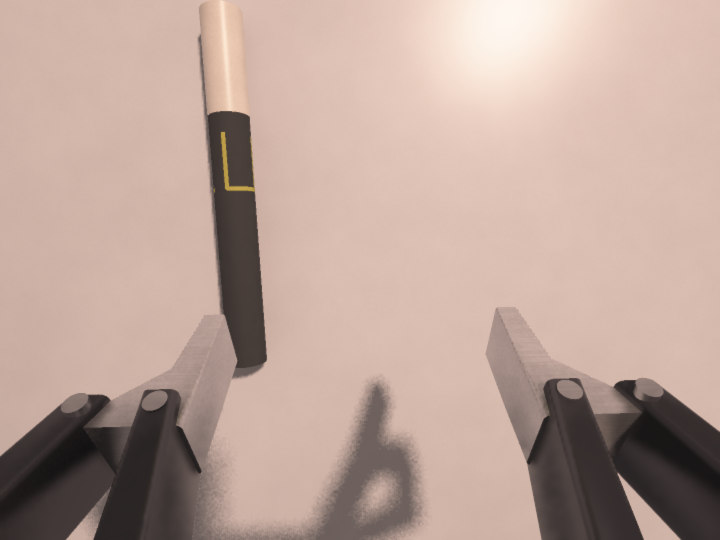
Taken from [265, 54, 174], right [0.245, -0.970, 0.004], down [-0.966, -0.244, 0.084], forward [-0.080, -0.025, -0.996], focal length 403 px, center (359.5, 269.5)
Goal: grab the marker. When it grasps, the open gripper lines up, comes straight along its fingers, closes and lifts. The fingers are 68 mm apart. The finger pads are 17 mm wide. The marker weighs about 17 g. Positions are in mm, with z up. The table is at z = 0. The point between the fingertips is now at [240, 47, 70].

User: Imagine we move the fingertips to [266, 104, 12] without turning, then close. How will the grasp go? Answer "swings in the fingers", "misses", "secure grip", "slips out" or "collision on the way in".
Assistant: secure grip

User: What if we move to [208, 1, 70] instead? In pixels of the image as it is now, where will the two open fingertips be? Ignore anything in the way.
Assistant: [369, 491] and [619, 485]
